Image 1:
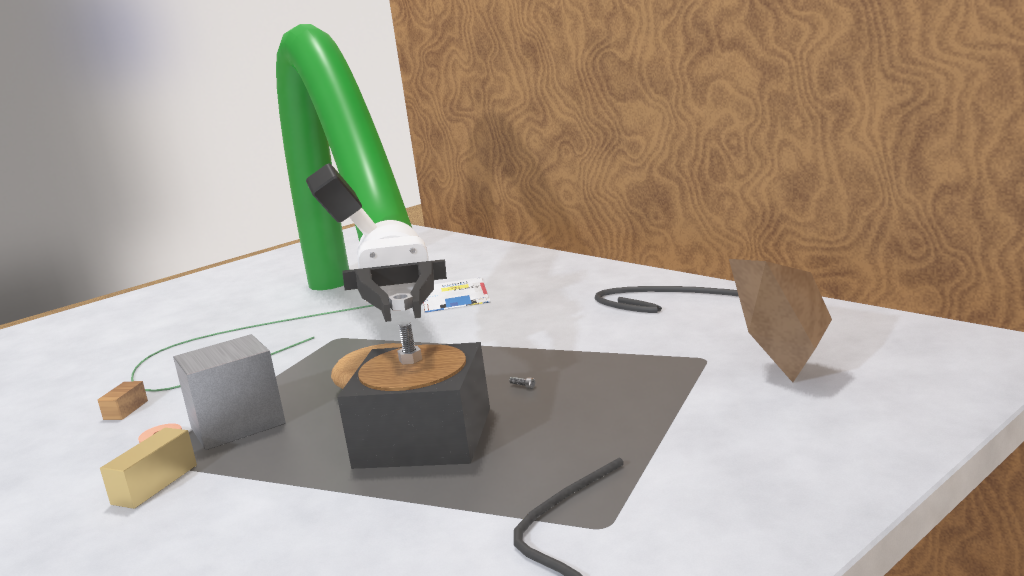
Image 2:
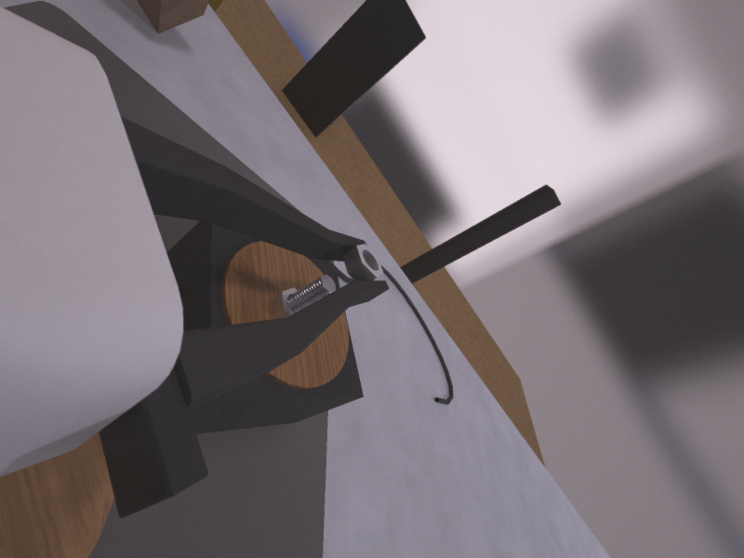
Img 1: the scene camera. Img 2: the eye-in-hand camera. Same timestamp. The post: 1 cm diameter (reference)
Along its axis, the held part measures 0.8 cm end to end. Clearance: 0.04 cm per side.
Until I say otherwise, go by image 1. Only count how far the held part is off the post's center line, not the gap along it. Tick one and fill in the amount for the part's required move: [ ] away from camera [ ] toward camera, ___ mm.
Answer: Away from camera, 3.4 mm
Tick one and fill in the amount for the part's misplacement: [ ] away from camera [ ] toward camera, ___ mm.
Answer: Toward camera, 3.4 mm
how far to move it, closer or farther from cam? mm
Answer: farther, 3.4 mm
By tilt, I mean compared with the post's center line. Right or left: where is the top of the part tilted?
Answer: right
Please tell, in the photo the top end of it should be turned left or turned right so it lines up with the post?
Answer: left
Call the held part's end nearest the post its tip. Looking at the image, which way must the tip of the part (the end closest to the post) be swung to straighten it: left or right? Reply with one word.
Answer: right
